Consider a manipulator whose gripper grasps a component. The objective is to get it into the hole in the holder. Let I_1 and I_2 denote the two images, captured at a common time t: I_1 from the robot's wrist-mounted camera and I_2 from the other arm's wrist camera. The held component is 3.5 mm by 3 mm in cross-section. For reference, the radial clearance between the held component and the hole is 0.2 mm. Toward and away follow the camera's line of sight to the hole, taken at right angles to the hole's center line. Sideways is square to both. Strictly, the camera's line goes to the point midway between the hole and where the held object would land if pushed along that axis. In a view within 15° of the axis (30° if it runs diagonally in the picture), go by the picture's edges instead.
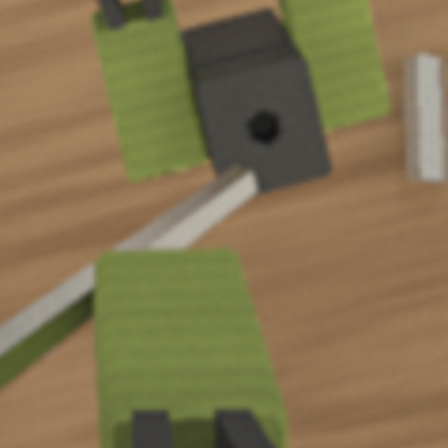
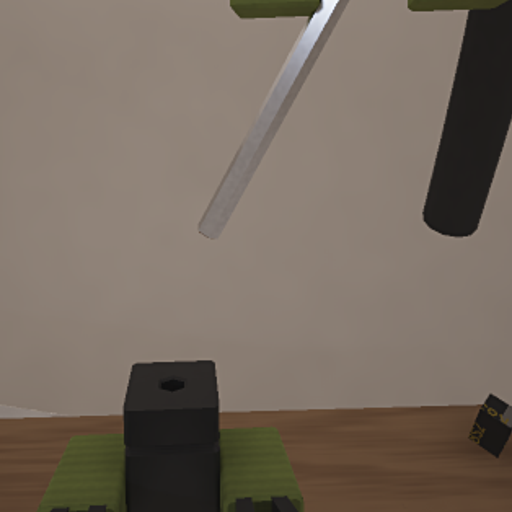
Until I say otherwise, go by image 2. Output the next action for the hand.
Tilt the component's back end 26° left and 14° away from the camera, pivoting on its tip. Twist it 5° clockwise, as seen from its back end. Move the component 5.3 mm left and 4.9 mm away from the camera. Then guide it straight in.

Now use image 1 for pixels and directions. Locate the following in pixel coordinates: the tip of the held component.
[241, 183]

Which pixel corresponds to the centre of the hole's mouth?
[264, 129]

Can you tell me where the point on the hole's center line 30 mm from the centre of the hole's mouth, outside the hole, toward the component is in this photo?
[318, 246]

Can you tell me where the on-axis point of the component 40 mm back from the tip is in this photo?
[31, 337]

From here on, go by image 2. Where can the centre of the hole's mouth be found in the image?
[172, 383]

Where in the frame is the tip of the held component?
[207, 233]

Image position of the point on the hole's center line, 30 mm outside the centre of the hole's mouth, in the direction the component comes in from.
[168, 186]

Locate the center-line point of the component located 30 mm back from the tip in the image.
[315, 33]

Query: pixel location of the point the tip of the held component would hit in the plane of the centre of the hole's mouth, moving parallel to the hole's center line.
[209, 399]

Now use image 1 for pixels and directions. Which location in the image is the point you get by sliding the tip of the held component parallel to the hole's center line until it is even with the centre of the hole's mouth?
[210, 99]

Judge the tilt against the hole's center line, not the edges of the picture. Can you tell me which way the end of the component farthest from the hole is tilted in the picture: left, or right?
Left

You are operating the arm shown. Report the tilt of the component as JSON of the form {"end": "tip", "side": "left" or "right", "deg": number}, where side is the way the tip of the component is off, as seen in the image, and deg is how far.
{"end": "tip", "side": "right", "deg": 24}

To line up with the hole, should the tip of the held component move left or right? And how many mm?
right, 4.5 mm

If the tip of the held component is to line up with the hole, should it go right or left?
right

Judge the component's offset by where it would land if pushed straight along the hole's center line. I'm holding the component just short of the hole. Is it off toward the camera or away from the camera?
It's off toward the camera.
